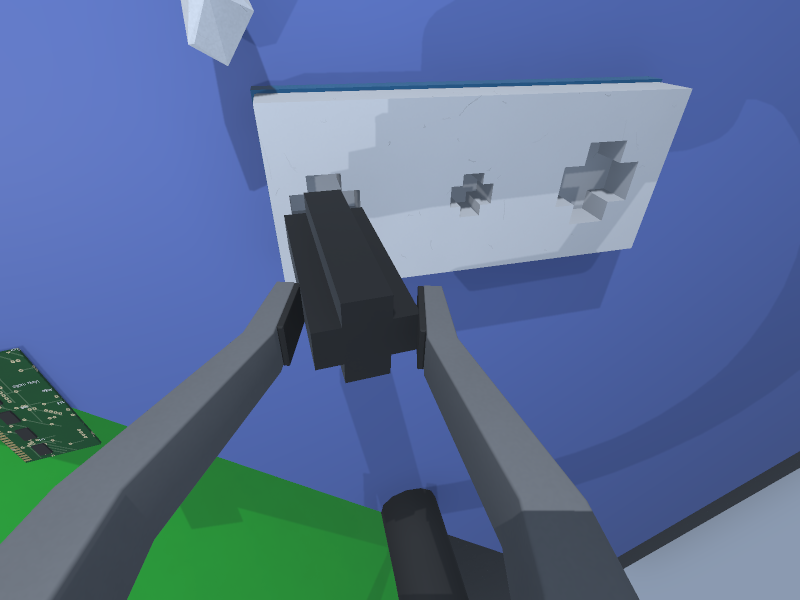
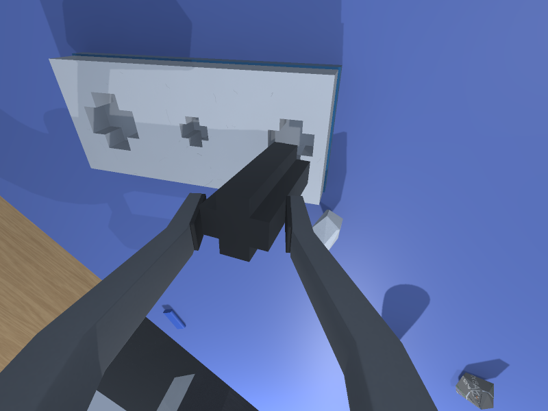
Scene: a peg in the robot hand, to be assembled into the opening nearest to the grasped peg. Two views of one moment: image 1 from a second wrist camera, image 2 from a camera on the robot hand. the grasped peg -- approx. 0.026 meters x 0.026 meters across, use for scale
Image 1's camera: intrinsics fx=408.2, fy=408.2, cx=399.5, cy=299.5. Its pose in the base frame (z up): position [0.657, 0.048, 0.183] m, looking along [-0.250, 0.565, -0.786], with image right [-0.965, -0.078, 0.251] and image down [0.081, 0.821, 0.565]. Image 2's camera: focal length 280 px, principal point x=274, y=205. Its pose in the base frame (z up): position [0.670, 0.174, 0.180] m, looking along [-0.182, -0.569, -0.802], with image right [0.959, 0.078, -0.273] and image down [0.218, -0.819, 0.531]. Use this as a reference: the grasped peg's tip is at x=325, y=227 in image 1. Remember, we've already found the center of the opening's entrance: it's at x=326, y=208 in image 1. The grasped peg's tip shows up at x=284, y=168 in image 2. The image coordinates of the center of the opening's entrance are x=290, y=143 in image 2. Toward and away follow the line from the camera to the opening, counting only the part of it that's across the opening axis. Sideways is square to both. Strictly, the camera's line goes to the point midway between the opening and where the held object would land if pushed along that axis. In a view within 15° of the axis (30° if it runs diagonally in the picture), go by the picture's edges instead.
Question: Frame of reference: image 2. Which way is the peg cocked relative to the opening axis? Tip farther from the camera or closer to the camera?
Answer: farther

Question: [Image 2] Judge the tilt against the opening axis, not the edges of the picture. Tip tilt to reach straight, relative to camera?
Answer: 1.5° toward the camera.

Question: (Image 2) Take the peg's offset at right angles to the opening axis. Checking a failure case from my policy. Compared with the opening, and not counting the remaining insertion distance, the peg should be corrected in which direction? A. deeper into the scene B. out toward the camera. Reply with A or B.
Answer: B

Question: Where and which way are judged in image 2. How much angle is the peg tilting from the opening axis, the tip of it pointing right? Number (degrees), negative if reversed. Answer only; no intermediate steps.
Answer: 4.8

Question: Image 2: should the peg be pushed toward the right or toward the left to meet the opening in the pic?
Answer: toward the left
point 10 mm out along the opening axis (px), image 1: x=329, y=218
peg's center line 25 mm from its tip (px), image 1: x=340, y=266
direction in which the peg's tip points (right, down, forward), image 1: [-0.31, -0.60, 0.73]
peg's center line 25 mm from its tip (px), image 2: x=267, y=188
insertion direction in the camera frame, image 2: [0.27, -0.53, 0.80]
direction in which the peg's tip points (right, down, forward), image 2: [0.33, -0.47, 0.82]
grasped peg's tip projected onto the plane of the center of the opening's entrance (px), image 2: x=294, y=150
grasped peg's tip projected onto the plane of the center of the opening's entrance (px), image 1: x=318, y=199
